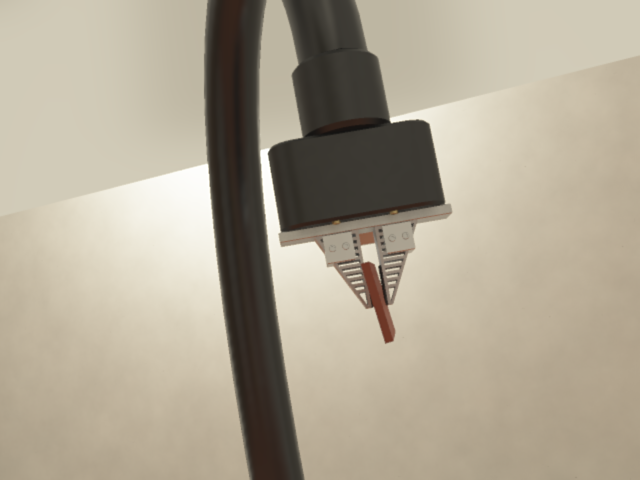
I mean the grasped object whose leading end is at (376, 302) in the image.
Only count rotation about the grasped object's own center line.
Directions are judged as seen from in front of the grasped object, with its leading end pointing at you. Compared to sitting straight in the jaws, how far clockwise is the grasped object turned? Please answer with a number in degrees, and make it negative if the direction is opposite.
-7.1
